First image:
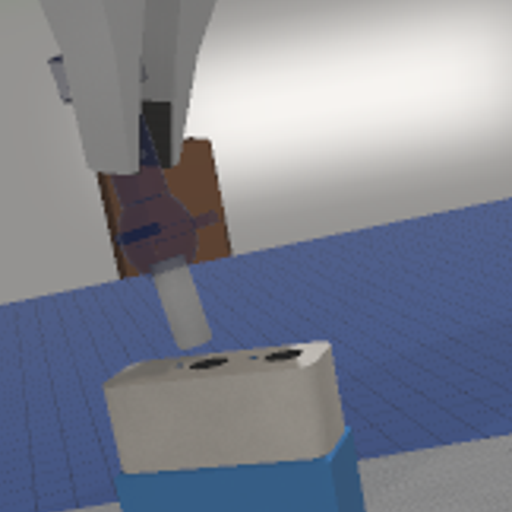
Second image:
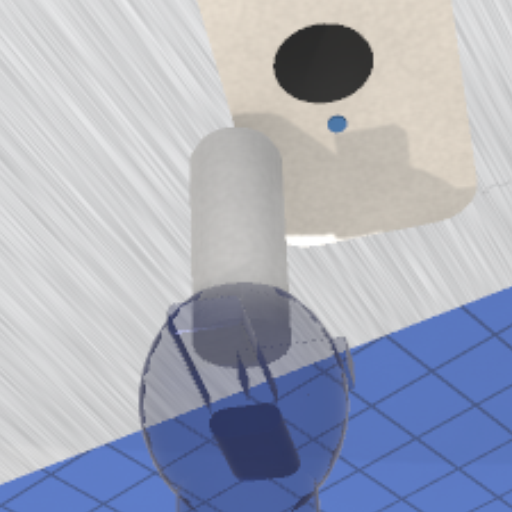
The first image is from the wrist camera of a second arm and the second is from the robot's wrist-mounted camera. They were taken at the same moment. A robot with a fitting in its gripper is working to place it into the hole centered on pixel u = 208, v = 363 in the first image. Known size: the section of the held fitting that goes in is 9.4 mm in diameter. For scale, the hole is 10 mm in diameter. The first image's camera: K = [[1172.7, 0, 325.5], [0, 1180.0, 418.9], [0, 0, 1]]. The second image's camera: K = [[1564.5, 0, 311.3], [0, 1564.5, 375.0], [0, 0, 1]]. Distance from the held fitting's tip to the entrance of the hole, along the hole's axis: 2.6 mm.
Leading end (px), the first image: (195,345)
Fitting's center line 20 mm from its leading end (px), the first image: (169,270)
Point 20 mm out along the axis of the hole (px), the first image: (192,284)
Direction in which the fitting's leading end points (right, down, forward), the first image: [0.31, 0.93, 0.18]
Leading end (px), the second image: (235,151)
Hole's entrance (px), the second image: (323,64)
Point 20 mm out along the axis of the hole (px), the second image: (343,204)
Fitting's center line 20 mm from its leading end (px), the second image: (241,318)
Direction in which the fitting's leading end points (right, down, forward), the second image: [-0.05, -0.87, 0.49]
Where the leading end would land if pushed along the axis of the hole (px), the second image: (234,134)
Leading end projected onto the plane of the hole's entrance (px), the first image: (197,354)

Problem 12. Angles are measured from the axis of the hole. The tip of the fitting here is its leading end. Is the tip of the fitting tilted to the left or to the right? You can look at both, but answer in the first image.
The tip is tilted to the right.

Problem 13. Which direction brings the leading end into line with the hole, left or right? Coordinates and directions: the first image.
Right

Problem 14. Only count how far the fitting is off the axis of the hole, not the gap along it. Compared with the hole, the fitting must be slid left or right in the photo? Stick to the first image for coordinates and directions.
Right

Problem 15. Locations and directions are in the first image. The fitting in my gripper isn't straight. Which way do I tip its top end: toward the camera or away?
Toward the camera.

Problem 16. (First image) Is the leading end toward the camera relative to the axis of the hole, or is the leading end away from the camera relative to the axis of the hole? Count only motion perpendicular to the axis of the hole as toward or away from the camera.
Away

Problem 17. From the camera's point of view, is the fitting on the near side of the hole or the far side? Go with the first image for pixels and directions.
The far side.

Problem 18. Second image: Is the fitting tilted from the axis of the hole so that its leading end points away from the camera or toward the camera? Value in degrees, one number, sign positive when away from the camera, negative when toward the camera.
-10.2

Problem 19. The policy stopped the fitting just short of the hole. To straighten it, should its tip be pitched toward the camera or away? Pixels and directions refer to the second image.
Its tip should be pitched away from the camera.
